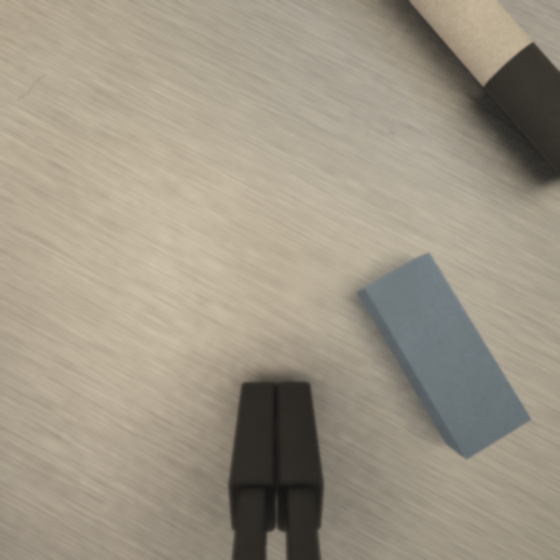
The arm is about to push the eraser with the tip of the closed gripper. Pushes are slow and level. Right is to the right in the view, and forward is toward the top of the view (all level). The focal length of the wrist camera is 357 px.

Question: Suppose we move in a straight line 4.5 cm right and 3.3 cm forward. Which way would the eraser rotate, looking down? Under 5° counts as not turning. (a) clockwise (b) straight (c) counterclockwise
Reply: a

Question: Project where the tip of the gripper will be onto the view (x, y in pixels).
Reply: [421, 292]

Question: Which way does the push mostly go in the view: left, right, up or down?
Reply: right

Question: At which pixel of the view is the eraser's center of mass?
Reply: [437, 351]
